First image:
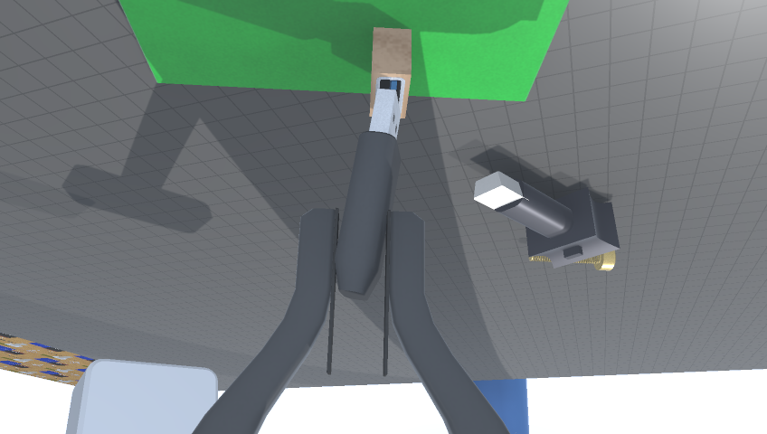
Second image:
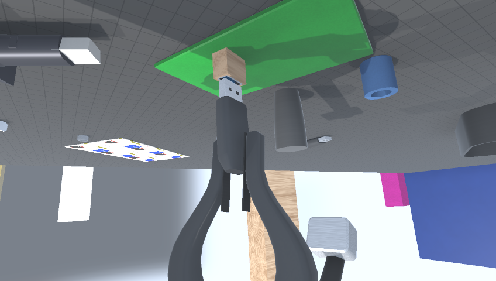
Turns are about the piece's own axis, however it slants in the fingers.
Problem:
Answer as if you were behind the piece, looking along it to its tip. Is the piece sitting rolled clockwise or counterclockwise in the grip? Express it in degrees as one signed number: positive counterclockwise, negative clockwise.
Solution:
10

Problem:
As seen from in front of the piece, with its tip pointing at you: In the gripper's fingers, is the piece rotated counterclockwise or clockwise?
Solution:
clockwise

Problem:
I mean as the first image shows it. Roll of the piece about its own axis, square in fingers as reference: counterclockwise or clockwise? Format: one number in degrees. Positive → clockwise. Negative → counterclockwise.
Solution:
-10

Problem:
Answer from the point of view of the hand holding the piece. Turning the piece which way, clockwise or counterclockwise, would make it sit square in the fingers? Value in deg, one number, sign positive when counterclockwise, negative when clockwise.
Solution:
-10
